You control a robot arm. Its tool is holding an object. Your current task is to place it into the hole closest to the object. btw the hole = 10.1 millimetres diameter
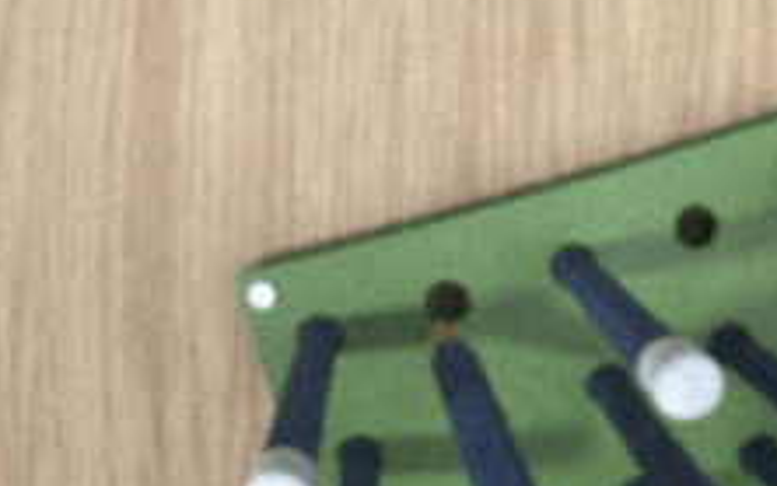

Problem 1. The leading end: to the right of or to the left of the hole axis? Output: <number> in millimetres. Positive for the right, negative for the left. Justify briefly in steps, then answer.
Leading end at (437, 316), hole at (447, 303)
Gap along the axis ≈ 6.5 mm
Pushed straight in, it lands at (436, 310)
Its miss has a component of 11.4 px to the left
Scale that way ≈ 4.44 px/mm
Offset = 11.4 / 4.44 = 2.6 mm
Final answer: -2.6

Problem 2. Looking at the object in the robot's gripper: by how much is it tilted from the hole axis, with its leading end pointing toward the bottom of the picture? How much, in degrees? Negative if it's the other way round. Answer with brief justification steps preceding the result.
Leading end at (437, 316)
50 mm back along its center line: (476, 417)
If it were straight, that would be at (448, 374)
The difference has a component of 45.2 px toward the bottom of the picture
At about 5.23 px/mm, that's 45.2 / 5.23 = 8.6 mm
Its rear end leans asin(8.6 / 50) = 10° that way, so its leading end points toward the top of the picture
Final answer: -10

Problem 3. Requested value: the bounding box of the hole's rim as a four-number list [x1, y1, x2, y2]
[425, 281, 469, 324]

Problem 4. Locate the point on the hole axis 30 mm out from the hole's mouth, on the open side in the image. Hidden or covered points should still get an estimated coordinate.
(454, 332)
